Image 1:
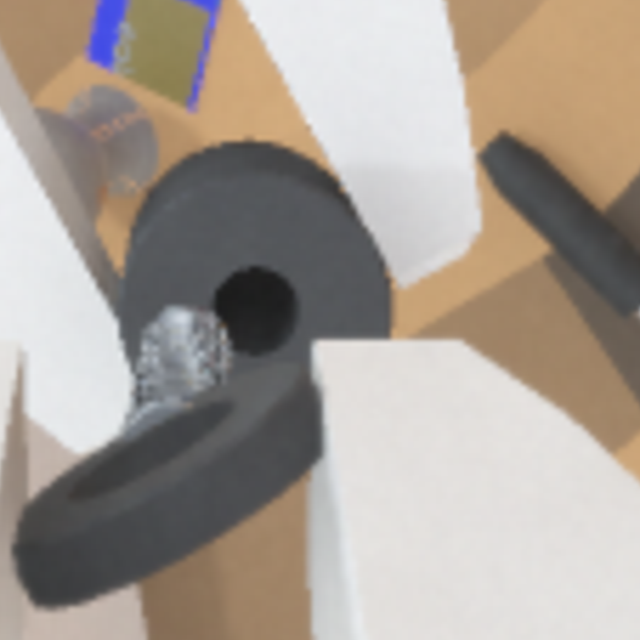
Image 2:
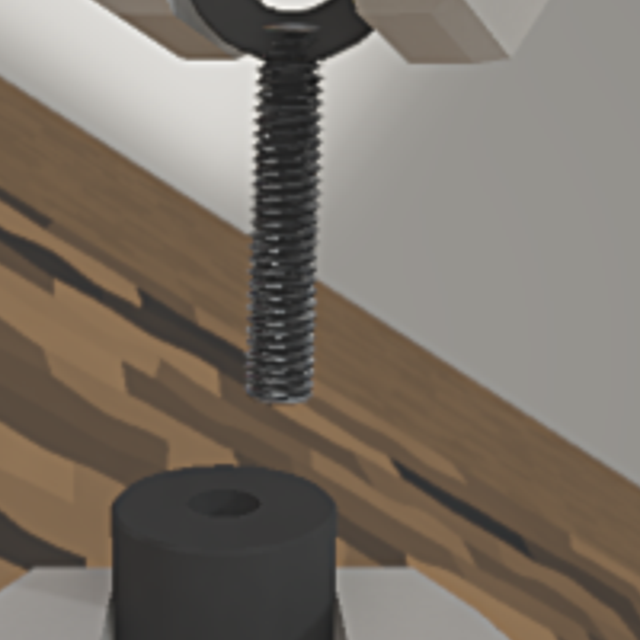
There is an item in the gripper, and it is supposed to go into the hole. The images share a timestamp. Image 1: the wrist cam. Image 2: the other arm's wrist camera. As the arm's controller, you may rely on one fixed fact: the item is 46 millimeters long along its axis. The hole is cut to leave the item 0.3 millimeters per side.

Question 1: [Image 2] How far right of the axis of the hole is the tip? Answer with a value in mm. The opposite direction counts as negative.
4.8
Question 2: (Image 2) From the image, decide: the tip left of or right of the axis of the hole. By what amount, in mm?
right, 4.8 mm
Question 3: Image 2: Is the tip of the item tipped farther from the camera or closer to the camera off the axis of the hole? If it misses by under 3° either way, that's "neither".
neither
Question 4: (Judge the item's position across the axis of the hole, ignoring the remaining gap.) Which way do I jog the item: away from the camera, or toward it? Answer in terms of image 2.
away
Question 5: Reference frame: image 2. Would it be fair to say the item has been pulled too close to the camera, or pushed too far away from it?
pulled
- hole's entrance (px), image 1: (255, 311)
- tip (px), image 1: (185, 346)
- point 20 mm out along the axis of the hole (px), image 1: (264, 364)
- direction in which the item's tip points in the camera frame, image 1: [0.01, -0.01, 1.00]
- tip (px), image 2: (278, 395)
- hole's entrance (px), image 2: (224, 503)
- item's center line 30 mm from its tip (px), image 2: (290, 35)
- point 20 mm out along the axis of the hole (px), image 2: (224, 285)
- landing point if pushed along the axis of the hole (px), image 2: (277, 511)
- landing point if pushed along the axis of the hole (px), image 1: (186, 319)
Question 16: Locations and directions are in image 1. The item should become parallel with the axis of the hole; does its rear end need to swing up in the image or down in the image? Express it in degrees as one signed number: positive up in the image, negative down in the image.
0
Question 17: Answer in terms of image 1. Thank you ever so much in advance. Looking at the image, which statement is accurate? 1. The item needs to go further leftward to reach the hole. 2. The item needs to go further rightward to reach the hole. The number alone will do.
2
